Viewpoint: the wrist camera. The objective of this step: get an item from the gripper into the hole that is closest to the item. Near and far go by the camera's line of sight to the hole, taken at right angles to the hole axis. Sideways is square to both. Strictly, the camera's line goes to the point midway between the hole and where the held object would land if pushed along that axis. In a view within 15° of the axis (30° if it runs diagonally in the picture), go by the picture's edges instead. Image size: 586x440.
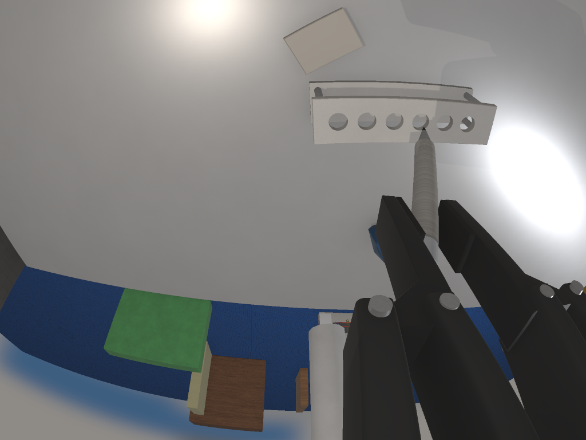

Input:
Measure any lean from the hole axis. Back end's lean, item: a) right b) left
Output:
b

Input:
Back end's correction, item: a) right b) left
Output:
a
